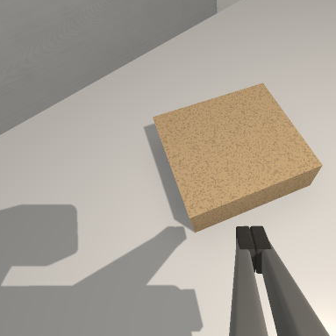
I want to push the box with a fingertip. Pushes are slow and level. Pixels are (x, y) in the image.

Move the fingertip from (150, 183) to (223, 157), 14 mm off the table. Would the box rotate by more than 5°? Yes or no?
No
